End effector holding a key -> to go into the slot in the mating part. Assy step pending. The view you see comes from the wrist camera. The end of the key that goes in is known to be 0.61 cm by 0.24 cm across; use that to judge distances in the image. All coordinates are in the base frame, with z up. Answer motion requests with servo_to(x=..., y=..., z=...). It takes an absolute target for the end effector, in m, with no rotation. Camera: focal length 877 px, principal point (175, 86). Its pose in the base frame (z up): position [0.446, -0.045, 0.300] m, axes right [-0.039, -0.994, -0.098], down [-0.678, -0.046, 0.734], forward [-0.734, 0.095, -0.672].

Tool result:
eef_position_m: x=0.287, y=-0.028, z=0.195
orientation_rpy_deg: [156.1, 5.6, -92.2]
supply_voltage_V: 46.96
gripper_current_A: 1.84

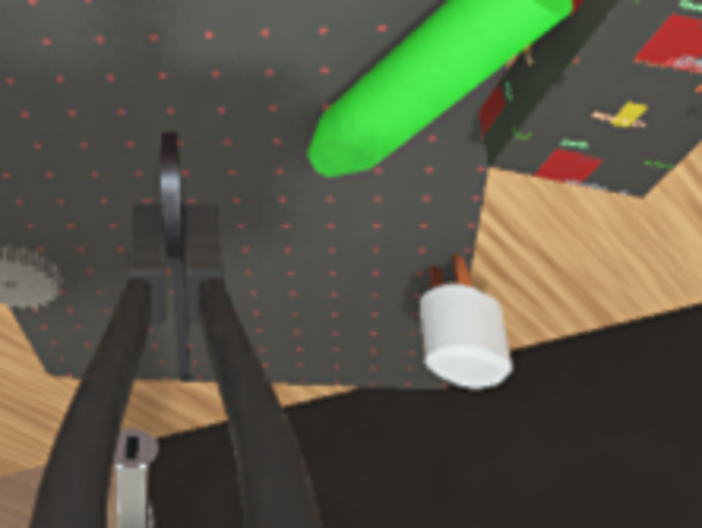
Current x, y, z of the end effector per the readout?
x=0.287, y=-0.028, z=0.195
